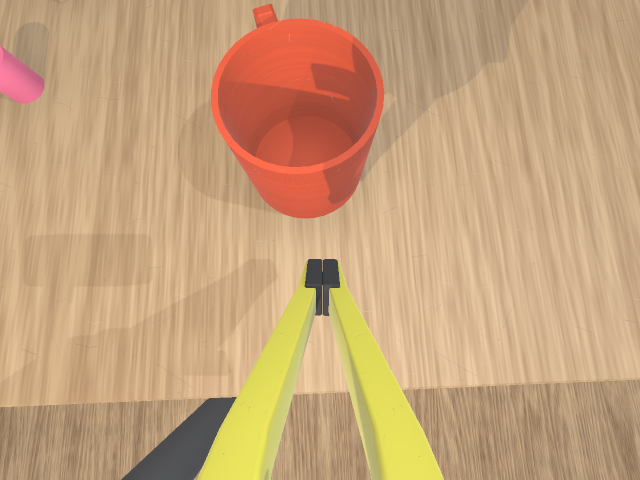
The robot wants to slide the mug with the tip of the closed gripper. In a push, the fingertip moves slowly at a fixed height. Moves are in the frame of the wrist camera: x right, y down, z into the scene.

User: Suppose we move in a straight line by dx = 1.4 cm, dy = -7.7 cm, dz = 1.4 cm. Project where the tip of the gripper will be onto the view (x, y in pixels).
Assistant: [348, 129]

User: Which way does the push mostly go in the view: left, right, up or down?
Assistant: up

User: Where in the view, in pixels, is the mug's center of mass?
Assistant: [300, 134]

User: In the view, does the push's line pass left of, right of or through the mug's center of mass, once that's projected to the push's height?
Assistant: Right of it

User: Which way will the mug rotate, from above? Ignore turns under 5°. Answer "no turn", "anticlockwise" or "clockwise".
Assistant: anticlockwise
